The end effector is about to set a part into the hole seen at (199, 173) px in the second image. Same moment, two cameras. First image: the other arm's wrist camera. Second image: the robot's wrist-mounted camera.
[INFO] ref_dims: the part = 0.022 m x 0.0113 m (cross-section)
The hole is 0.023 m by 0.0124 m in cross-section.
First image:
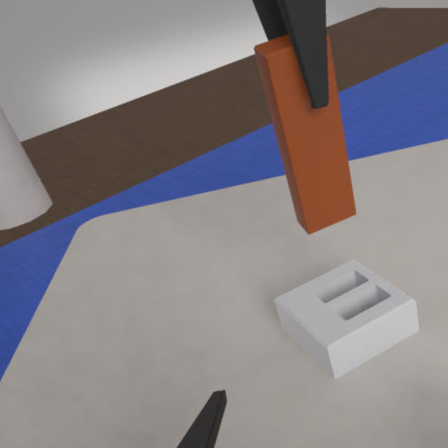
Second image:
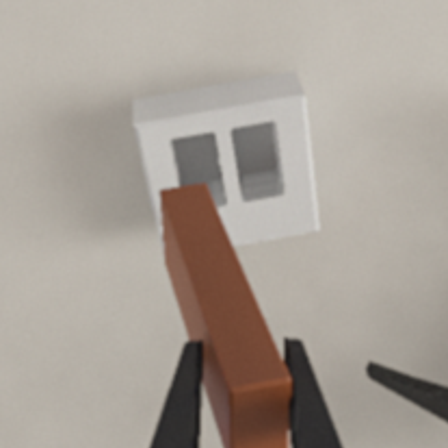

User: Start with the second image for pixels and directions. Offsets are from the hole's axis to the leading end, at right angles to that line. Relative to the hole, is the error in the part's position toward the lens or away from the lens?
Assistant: Toward the lens
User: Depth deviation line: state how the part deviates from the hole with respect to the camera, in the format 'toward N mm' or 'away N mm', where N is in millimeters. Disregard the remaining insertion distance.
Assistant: toward 3.0 mm
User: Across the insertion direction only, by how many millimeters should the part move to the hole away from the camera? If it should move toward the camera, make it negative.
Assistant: +3.0 mm
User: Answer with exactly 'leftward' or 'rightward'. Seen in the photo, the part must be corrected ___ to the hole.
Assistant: rightward
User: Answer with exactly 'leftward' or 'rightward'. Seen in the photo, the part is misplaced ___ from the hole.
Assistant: leftward
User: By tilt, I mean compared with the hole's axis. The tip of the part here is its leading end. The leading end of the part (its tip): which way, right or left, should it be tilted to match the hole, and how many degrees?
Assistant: Right, 8°
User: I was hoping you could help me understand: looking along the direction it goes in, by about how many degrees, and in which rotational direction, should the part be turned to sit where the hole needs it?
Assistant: 7° counterclockwise
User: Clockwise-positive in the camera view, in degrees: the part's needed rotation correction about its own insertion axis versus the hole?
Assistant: -7°
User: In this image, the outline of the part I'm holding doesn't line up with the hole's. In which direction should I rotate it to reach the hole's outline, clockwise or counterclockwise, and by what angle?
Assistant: Counterclockwise, 7°.
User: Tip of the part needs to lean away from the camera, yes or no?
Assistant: Yes
